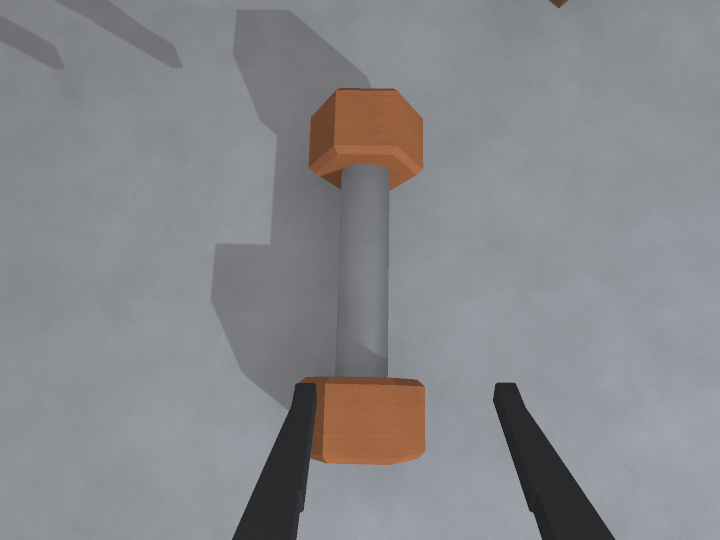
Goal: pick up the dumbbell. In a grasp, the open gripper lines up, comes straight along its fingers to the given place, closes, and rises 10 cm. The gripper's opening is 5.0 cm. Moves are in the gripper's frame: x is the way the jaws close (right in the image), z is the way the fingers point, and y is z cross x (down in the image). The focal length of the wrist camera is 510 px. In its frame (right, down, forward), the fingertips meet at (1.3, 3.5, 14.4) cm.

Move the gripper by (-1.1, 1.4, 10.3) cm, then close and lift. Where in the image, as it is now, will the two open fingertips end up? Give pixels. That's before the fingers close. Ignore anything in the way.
(312, 272) and (417, 272)

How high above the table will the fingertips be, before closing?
2.6 cm

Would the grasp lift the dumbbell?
Yes

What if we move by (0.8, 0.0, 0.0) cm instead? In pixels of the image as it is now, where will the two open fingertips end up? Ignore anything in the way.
(343, 392) and (520, 391)

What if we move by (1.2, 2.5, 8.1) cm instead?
(360, 316) and (472, 315)
